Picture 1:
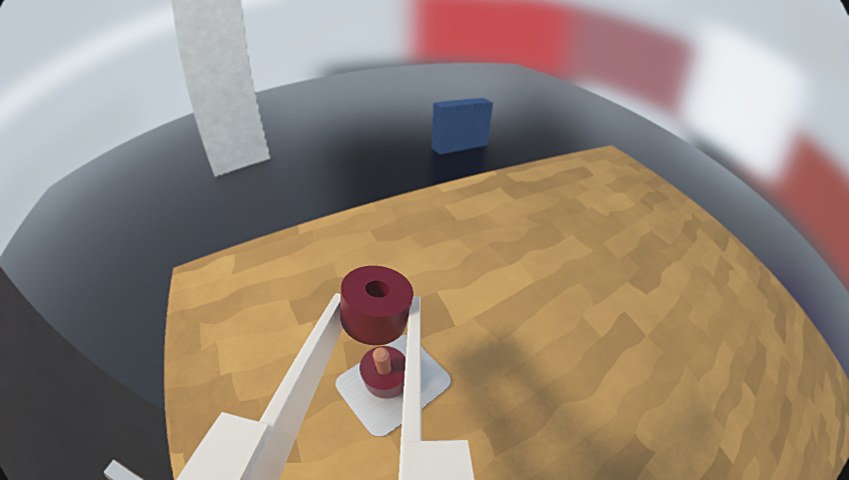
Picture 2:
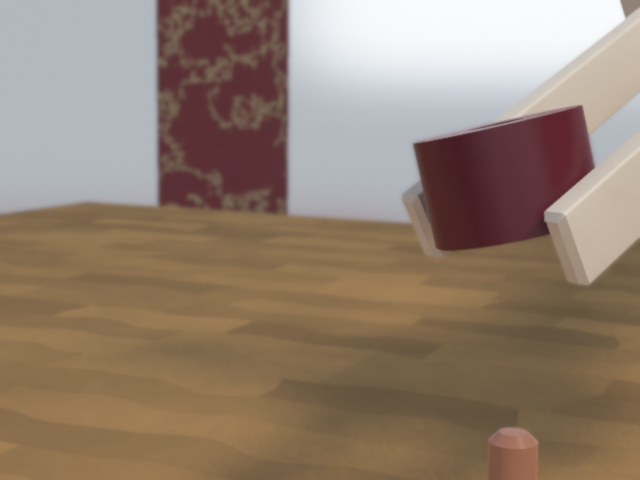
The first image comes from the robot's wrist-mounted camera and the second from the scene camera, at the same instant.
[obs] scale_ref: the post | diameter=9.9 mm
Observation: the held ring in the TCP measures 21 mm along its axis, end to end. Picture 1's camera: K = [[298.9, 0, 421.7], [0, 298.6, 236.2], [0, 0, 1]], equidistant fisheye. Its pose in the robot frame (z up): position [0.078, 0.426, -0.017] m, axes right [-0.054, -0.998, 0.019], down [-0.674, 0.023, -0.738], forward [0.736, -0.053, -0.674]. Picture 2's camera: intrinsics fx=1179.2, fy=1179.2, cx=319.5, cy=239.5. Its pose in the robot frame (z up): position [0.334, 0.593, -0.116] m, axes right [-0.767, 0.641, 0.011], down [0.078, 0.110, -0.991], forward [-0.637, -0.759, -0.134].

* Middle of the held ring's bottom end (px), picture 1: (373, 318)
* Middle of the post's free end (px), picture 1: (380, 353)
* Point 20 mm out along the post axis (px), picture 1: (377, 338)
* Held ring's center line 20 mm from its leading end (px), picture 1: (377, 290)
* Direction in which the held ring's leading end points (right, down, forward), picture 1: [-0.19, 0.82, 0.53]
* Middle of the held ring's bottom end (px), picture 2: (519, 230)
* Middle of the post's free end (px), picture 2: (513, 431)
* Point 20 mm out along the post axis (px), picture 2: (516, 333)
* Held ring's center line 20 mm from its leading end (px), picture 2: (497, 130)
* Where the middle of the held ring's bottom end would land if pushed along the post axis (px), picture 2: (512, 431)
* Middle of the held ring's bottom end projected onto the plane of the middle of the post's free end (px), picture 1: (380, 353)

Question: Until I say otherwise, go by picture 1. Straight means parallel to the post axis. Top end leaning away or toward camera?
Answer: away

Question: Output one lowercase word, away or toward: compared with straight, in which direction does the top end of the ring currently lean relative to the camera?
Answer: away

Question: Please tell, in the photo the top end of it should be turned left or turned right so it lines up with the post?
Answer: left

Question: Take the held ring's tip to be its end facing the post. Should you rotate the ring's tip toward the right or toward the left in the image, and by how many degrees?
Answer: Toward the right, 12°

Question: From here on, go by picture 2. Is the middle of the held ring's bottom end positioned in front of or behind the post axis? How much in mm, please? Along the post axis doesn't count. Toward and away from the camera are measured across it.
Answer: Behind, 0.2 mm
